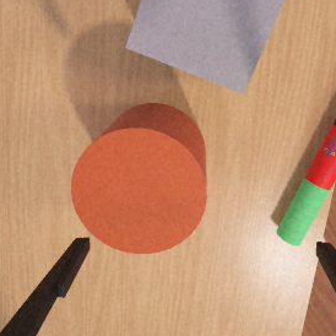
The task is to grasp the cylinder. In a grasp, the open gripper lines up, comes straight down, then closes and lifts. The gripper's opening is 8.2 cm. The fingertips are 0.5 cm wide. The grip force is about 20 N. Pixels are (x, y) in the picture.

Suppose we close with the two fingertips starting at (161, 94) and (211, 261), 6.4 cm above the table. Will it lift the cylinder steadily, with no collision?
No
